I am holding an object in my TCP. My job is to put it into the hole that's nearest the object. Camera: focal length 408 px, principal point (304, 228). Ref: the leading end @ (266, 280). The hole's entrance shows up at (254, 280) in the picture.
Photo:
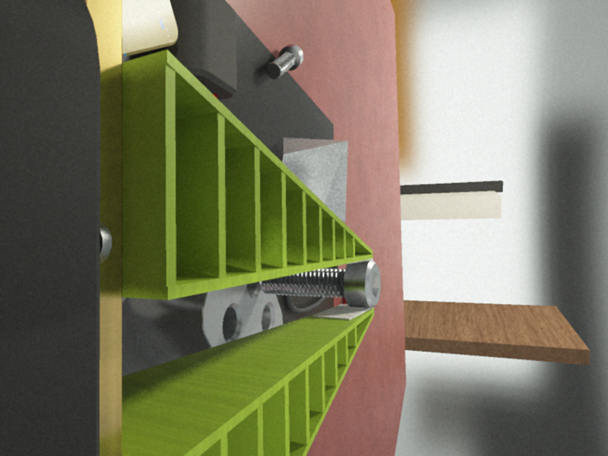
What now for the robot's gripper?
Swing the object's rear end 7° away from the camera, pivoting on its leading end. Move the object 3.8 mm towards the camera. Then guide it straight in.
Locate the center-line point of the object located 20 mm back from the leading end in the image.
(306, 282)
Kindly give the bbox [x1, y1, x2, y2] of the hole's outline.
[248, 265, 260, 294]
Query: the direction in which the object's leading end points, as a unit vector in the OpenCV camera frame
[-0.90, 0.03, 0.43]
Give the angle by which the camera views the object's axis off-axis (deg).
59
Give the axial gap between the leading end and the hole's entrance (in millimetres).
3.7
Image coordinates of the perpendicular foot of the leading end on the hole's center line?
(262, 280)
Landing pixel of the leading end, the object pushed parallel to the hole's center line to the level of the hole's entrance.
(258, 280)
